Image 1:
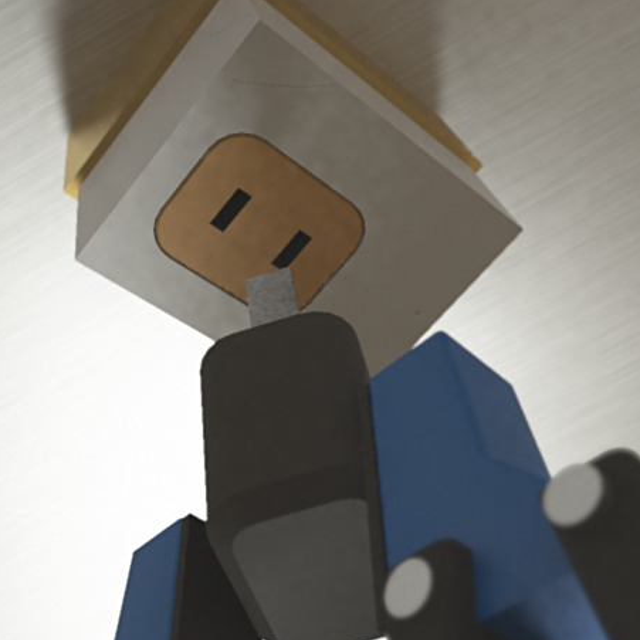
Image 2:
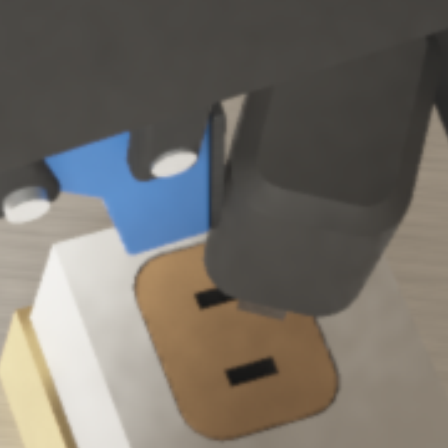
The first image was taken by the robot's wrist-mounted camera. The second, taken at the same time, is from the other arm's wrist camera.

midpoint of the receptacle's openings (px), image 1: (261, 230)
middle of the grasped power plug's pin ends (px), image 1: (281, 311)
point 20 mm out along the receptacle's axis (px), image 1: (281, 291)
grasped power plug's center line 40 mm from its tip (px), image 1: (318, 530)
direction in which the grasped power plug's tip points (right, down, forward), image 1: [-0.12, -0.59, 0.80]
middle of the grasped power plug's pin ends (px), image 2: (271, 267)
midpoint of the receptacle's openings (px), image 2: (235, 333)
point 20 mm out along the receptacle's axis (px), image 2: (271, 277)
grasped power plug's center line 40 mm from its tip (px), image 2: (329, 131)
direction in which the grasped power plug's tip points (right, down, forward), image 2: [0.07, 0.26, 0.96]
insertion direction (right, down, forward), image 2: [-0.03, 0.30, 0.95]
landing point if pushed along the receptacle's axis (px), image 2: (229, 335)
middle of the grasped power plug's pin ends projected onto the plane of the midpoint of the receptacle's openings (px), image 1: (257, 236)

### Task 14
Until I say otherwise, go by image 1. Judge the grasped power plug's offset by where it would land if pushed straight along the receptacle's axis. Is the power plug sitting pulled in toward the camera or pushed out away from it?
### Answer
Pushed out away from the camera, 1 mm.

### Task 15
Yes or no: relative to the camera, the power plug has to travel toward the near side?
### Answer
Yes

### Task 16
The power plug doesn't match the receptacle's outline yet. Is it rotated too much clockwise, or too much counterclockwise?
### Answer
It's rotated too much clockwise.

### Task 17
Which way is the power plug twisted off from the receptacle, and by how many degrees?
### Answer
Clockwise, 34°

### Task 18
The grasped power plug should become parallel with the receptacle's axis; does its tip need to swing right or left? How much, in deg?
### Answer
left, 5°

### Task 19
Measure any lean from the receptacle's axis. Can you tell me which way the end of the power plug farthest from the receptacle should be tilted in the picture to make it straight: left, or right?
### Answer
Right

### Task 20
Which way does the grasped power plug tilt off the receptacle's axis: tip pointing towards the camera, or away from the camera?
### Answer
towards

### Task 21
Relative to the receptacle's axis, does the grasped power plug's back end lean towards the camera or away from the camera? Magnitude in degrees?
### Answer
away, 4°

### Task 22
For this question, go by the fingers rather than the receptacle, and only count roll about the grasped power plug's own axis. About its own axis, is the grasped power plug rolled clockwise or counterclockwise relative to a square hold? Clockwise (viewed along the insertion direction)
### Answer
clockwise

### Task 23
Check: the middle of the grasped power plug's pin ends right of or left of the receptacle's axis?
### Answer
left

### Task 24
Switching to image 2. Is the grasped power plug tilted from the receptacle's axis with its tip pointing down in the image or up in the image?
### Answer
up

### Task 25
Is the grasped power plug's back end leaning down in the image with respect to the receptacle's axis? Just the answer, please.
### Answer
yes
